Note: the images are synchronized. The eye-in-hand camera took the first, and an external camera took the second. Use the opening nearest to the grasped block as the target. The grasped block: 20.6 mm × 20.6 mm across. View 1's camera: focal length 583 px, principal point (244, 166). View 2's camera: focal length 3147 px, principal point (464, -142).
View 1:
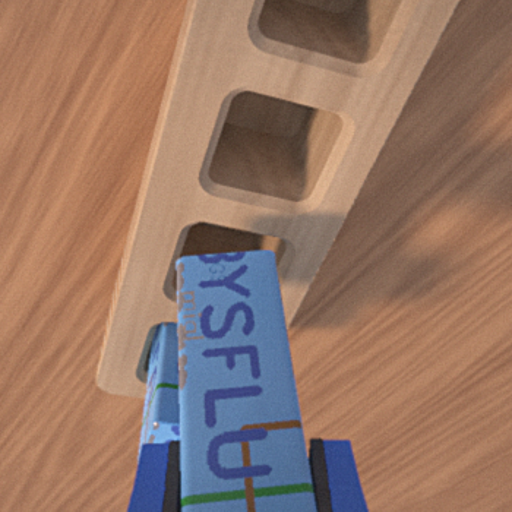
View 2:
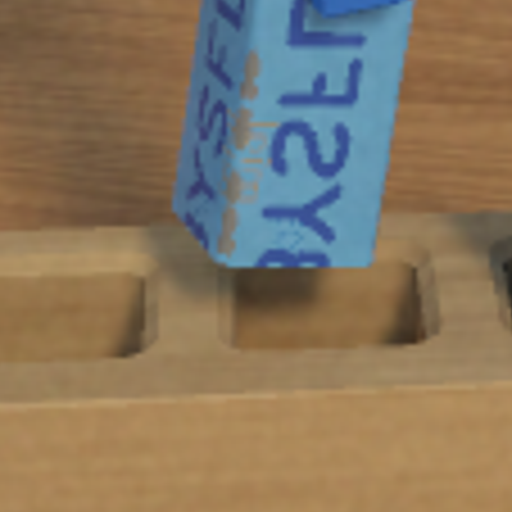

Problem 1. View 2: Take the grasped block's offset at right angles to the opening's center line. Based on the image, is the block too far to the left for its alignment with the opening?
Yes

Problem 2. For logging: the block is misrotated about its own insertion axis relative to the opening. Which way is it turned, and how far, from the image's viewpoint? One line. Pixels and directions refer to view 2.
counterclockwise 18 degrees

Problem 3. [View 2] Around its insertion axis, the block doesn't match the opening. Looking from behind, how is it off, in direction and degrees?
Counter-clockwise by 18°

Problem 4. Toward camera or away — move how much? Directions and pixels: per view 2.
2.4 mm away from the camera.

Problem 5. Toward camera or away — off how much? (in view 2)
2.4 mm toward the camera.

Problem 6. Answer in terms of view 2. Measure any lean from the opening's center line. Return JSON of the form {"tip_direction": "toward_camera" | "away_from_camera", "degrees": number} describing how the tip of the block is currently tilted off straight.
{"tip_direction": "toward_camera", "degrees": 7}

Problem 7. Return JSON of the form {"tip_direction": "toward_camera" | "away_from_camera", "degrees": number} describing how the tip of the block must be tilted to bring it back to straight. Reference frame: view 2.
{"tip_direction": "away_from_camera", "degrees": 7}

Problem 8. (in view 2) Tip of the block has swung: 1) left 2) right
1
